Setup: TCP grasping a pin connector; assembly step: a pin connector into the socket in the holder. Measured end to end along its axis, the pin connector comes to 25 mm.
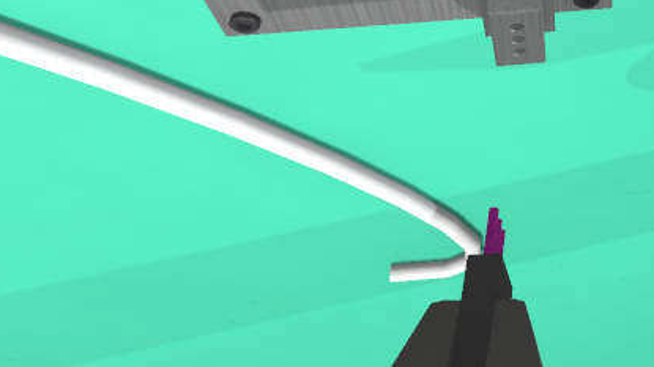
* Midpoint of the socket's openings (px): (518, 40)
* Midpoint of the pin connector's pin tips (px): (497, 220)
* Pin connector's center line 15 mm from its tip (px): (483, 333)
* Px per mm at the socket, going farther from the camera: 3.5
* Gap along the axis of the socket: 28.8 mm
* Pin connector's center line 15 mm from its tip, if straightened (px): (498, 333)
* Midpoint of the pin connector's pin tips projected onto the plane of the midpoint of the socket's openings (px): (496, 51)
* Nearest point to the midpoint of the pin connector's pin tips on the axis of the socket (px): (523, 209)
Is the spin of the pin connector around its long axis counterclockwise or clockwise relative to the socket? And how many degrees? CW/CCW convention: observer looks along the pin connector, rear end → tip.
Counterclockwise, 3 degrees
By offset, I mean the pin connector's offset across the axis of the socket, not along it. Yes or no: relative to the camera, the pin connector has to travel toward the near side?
Yes
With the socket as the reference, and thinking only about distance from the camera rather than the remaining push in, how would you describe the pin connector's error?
Further from the camera than the target
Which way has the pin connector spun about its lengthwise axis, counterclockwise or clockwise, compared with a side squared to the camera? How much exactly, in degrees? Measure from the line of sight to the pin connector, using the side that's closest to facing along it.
Counterclockwise, 11 degrees
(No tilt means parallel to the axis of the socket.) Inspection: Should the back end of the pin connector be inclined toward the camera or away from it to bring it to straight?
The back end should be inclined 2° away from the camera.
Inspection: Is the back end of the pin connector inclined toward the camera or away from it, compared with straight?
The back end is inclined 2° toward the camera.
